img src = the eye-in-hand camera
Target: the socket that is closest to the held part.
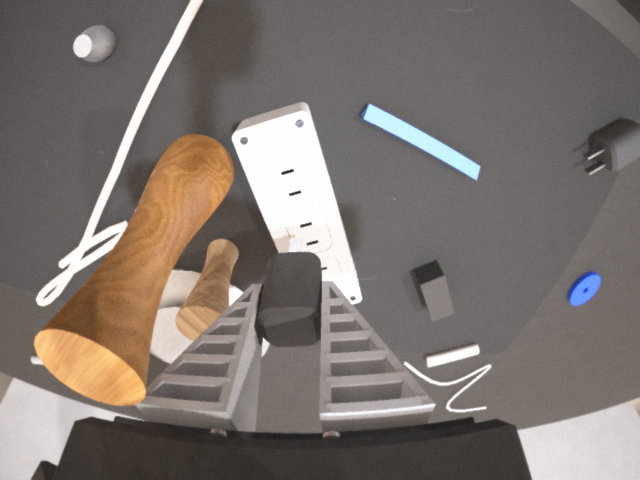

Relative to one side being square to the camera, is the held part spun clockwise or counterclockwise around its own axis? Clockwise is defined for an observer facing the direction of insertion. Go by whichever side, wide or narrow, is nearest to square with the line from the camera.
counterclockwise
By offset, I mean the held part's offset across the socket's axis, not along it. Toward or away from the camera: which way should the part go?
Toward the camera
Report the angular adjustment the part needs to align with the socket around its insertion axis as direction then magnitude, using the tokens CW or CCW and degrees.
CCW 11
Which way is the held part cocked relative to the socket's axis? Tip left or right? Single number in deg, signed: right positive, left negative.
3
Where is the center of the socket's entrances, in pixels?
[309, 234]
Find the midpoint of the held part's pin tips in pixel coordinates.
[297, 247]
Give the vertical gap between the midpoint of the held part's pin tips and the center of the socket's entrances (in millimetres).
7
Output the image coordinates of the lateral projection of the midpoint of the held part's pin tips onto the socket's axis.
[309, 240]
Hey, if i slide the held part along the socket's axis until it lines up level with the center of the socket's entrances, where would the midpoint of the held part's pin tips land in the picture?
[297, 241]
